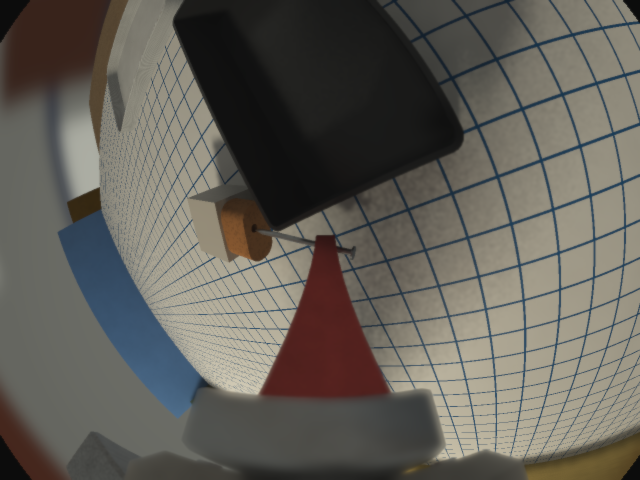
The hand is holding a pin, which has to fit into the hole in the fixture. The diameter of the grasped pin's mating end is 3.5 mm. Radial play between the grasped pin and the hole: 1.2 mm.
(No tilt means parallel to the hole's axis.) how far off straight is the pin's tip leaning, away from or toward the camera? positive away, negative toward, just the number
-7°
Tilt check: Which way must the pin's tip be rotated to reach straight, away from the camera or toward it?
The tip must be rotated 7° away from the camera.
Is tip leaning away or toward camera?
toward
